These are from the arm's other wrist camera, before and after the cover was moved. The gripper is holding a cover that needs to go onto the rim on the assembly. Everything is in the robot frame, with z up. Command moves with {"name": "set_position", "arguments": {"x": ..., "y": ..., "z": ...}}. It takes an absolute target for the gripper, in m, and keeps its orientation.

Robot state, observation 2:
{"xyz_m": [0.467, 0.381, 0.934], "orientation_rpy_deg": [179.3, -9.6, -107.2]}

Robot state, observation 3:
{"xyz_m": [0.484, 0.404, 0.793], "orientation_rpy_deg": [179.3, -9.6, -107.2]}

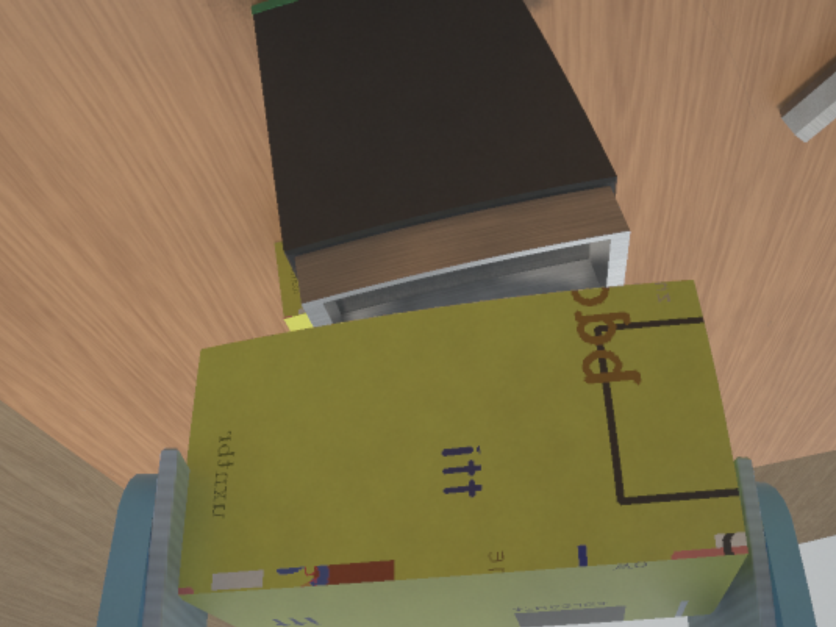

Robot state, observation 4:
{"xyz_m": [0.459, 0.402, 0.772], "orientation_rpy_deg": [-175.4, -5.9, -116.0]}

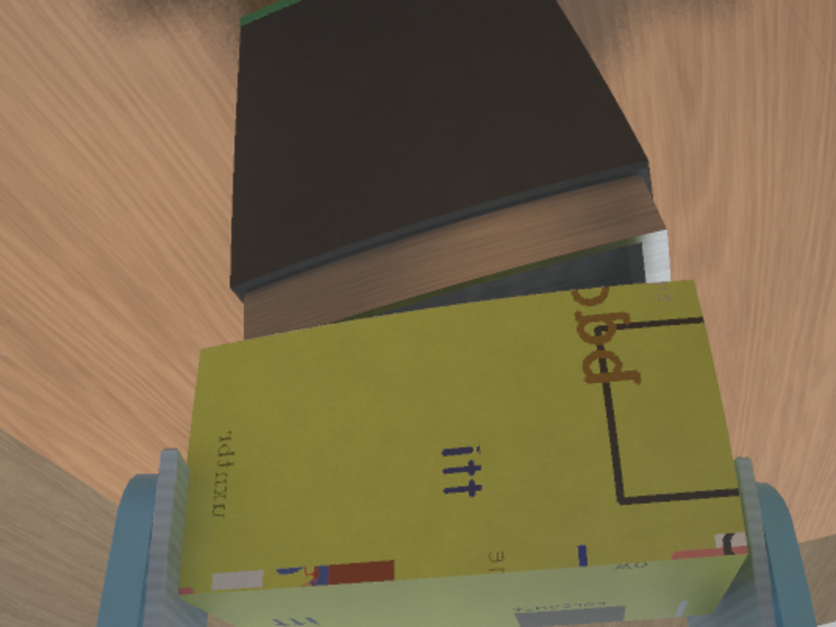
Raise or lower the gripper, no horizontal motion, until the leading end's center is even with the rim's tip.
{"name": "set_position", "arguments": {"x": 0.459, "y": 0.402, "z": 0.767}}

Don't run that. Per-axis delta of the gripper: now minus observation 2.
[-0.008, 0.021, -0.162]

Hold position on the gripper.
{"name": "set_position", "arguments": {"x": 0.459, "y": 0.402, "z": 0.772}}
